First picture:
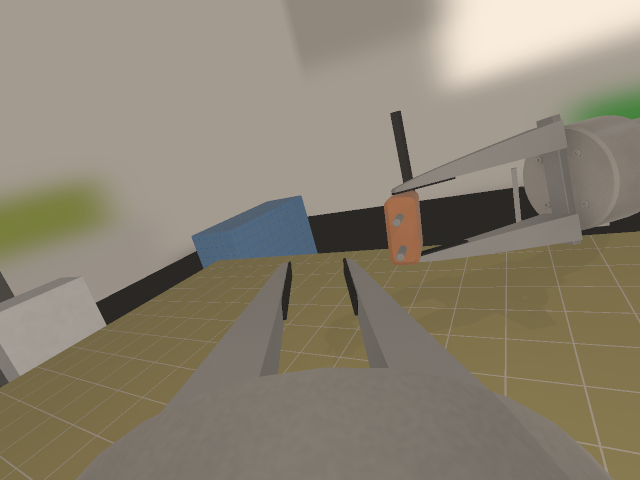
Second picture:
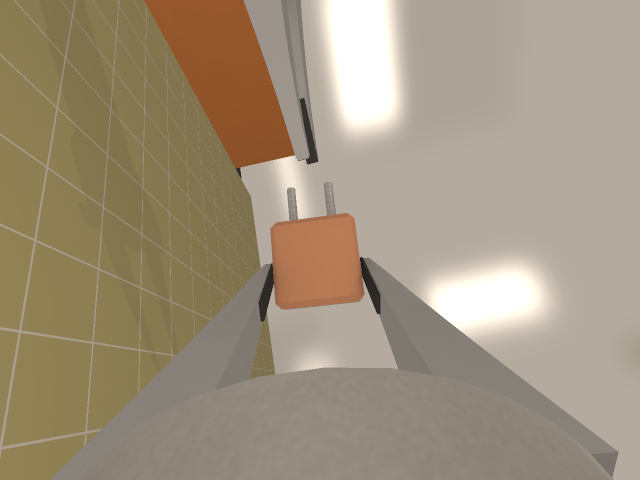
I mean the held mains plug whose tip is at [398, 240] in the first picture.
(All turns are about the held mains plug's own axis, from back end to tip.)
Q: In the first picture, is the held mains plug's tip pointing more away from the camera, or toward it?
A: Toward
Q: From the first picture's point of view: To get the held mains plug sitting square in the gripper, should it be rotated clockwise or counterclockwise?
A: Counterclockwise
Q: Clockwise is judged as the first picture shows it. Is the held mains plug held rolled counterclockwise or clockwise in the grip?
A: Clockwise
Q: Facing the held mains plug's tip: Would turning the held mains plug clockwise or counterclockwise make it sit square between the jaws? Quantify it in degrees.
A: Counterclockwise, 7°
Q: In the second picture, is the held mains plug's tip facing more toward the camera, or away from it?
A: Away
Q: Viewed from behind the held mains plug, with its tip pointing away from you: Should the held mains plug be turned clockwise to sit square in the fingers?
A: Yes
